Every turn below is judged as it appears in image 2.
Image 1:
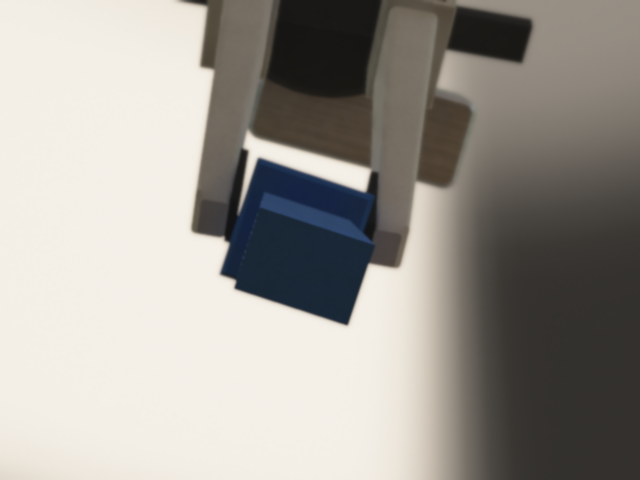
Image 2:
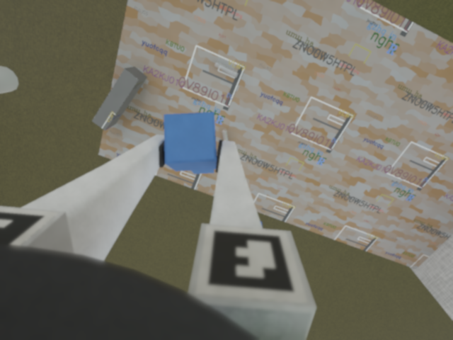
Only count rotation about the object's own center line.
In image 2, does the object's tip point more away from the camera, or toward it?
Away

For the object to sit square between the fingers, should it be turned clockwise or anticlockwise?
Clockwise
